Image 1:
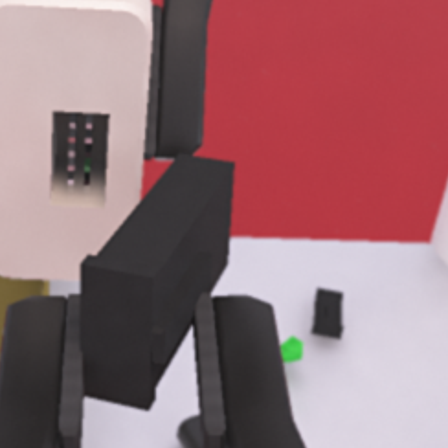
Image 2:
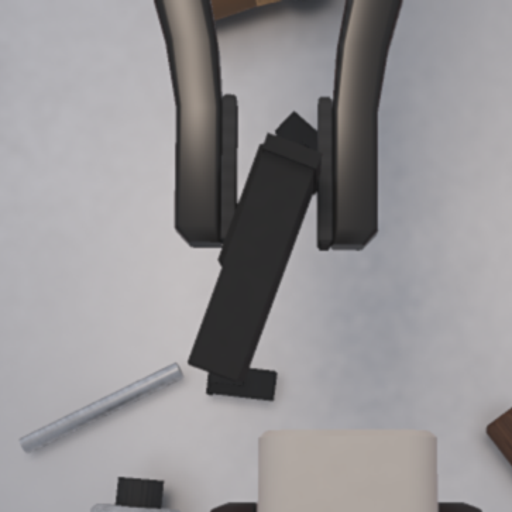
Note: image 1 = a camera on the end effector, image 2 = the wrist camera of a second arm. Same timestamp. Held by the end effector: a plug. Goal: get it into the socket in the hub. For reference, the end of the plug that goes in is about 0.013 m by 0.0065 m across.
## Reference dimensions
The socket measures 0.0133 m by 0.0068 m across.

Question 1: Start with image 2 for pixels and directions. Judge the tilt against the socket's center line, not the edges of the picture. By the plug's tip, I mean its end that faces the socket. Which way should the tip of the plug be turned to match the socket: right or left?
Right

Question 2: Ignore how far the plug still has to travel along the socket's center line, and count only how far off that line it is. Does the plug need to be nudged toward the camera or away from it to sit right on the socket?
Toward it

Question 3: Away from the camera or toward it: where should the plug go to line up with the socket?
Toward it

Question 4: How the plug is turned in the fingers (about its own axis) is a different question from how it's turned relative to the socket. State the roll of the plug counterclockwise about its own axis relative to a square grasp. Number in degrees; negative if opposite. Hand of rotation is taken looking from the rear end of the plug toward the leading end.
-1

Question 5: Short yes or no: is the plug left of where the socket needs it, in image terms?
Yes

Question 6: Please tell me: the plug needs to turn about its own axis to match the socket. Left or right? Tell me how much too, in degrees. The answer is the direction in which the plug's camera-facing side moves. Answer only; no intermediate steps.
3° left

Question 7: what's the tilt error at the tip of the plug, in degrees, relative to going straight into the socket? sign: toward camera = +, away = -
-8°

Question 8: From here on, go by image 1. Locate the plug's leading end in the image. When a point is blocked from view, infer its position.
(205, 208)

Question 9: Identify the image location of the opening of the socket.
(79, 160)

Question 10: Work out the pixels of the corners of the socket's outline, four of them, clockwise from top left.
(52, 110), (109, 113), (104, 208), (50, 205)

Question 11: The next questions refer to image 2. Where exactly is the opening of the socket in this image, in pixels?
(330, 440)

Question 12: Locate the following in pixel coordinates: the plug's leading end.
(216, 374)

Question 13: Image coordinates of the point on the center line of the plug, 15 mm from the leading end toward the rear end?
(256, 265)

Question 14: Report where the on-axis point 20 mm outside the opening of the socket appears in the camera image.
(330, 287)

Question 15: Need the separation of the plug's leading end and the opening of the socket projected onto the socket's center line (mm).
8.6

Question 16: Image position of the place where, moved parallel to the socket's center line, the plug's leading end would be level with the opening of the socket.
(216, 440)

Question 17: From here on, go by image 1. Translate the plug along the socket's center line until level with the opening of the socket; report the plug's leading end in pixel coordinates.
(200, 170)
